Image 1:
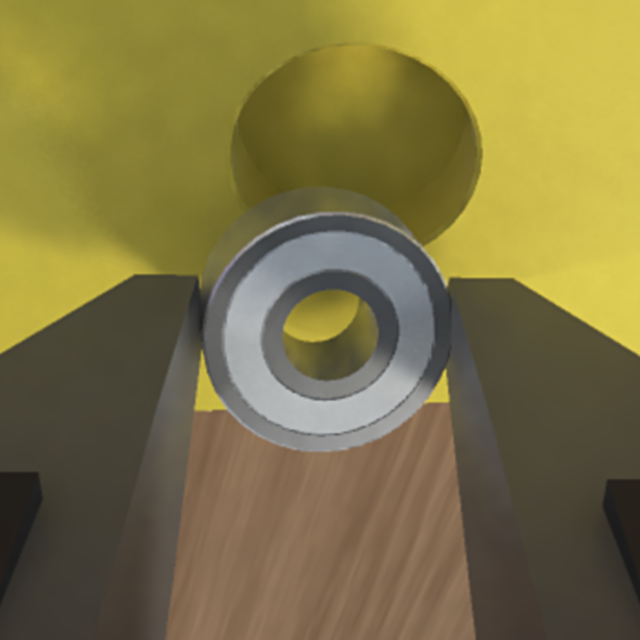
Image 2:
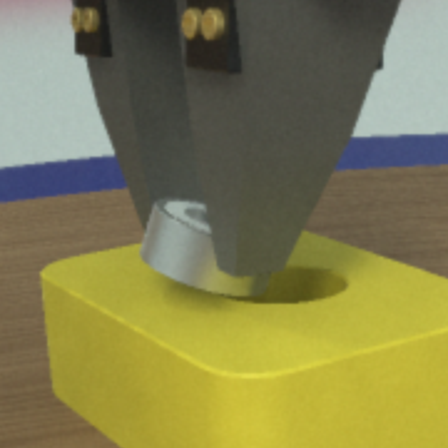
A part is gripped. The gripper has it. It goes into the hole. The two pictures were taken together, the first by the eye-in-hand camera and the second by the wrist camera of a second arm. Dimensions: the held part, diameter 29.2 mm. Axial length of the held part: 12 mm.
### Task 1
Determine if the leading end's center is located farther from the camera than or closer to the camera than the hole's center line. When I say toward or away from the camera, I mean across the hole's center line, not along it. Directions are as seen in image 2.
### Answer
closer
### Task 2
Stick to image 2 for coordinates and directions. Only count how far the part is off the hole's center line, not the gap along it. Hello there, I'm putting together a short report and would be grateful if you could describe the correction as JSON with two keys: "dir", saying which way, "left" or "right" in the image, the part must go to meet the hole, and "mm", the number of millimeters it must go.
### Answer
{"dir": "right", "mm": 17}
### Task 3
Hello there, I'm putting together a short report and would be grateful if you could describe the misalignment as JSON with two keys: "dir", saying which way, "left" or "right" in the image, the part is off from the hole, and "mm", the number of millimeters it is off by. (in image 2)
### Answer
{"dir": "left", "mm": 17}
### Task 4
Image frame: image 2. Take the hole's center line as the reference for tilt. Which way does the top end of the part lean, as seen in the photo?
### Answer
Right
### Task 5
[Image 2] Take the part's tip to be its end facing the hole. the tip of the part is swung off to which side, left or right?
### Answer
left
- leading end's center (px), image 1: (315, 299)
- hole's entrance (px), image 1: (353, 160)
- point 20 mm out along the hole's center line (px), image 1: (357, 258)
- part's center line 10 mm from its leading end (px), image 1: (328, 330)
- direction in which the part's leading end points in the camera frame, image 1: [-0.14, -0.21, 0.97]
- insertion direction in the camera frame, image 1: [0.02, -0.49, 0.87]
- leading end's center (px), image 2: (202, 269)
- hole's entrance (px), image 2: (280, 283)
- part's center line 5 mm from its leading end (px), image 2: (209, 248)
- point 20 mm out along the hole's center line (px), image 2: (279, 196)
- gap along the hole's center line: 5 mm
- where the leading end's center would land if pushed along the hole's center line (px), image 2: (203, 291)
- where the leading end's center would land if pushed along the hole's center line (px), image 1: (316, 275)
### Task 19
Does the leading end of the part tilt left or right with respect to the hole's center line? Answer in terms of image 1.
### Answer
left
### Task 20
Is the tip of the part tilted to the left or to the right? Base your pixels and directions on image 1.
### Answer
The tip is tilted to the left.
